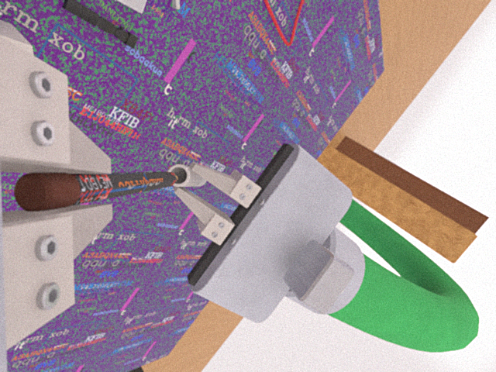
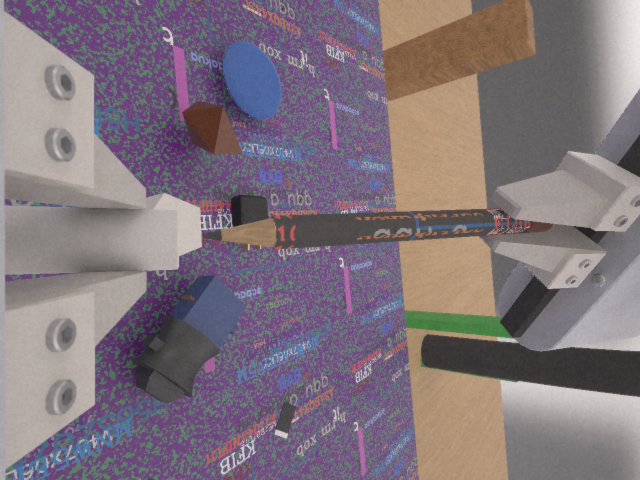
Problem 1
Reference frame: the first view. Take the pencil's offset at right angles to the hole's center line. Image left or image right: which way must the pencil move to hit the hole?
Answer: Image left

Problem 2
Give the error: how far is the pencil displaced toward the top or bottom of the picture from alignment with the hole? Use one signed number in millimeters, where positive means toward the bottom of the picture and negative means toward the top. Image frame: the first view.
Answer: +1.7 mm

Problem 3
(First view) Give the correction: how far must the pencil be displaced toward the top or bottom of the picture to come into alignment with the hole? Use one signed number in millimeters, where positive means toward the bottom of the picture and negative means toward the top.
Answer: -1.7 mm

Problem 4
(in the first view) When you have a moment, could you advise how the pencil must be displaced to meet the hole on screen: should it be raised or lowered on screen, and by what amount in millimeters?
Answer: Raised, 1.7 mm

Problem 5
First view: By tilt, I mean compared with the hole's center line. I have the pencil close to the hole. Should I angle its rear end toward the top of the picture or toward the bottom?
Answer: Top

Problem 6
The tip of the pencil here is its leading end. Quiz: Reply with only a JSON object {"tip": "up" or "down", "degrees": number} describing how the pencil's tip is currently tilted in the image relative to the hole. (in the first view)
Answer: {"tip": "up", "degrees": 3}
